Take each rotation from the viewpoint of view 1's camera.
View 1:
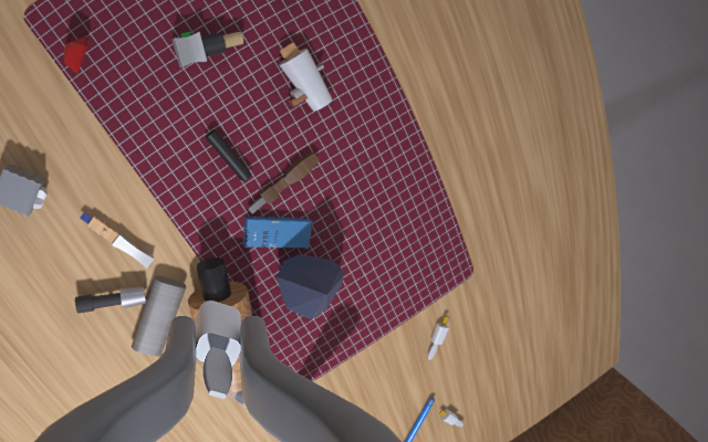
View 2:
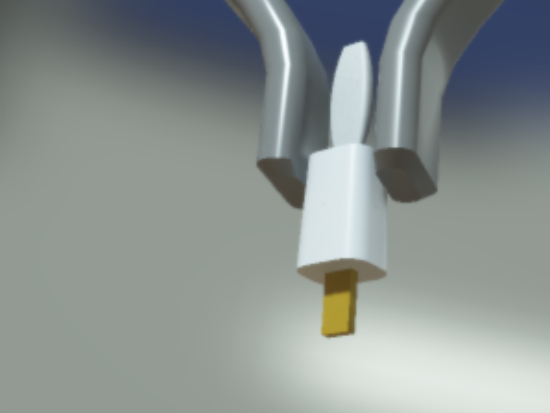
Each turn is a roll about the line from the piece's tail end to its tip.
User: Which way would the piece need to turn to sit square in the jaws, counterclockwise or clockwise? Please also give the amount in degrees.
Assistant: Counterclockwise, 18°
